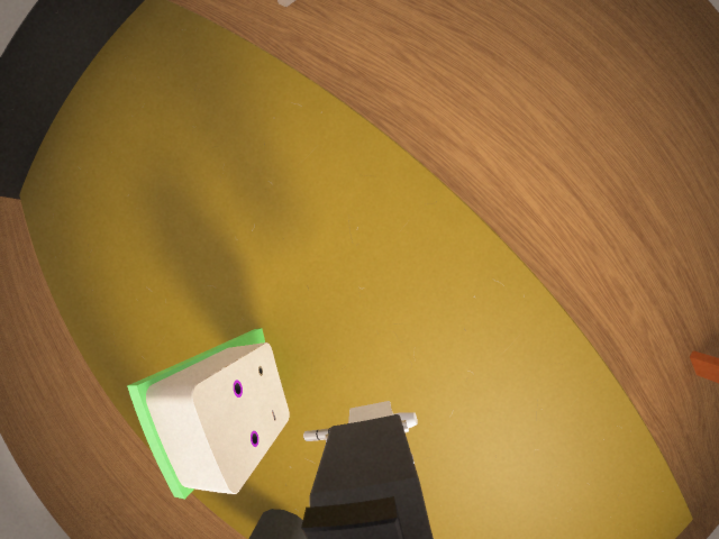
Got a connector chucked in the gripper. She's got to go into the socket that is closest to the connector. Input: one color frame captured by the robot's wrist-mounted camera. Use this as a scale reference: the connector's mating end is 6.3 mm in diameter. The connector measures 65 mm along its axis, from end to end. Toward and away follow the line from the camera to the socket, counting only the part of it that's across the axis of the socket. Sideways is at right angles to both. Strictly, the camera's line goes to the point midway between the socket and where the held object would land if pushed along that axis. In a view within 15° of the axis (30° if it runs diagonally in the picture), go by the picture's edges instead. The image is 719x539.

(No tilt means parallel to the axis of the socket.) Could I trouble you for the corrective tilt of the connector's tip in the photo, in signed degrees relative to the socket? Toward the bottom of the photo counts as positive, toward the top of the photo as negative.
-2°
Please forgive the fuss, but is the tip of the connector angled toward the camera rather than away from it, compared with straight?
No
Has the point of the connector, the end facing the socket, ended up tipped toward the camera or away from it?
Away from it
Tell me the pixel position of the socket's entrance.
(254, 438)
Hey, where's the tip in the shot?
(305, 436)
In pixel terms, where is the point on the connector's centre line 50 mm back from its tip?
(388, 424)
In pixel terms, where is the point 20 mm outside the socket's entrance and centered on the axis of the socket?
(284, 438)
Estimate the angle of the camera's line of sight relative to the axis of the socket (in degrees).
60°
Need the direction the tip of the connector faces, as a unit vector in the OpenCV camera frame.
[-0.91, 0.32, 0.25]
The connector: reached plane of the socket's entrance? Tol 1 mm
no
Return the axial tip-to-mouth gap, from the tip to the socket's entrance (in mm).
33.0 mm
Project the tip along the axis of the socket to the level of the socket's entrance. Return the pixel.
(255, 438)
